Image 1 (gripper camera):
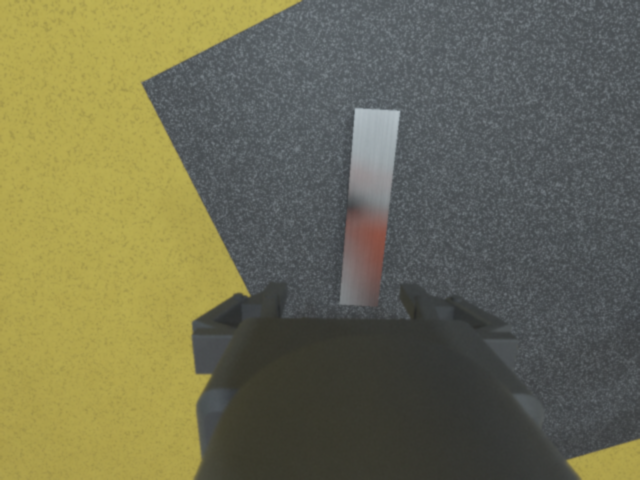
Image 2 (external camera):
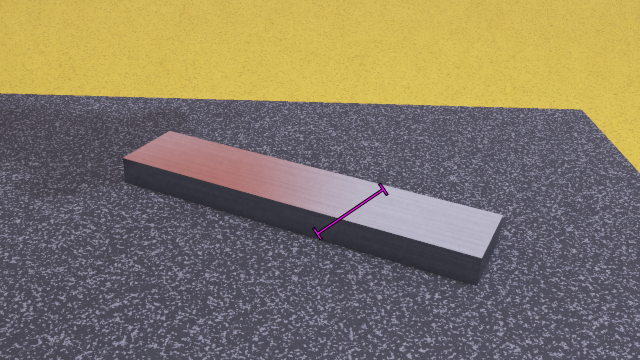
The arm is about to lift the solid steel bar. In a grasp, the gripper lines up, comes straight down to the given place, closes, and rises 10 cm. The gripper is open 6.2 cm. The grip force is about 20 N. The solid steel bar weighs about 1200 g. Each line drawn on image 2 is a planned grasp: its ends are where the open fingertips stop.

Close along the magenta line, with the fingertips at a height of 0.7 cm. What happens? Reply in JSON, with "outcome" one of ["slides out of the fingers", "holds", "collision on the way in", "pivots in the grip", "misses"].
{"outcome": "pivots in the grip"}
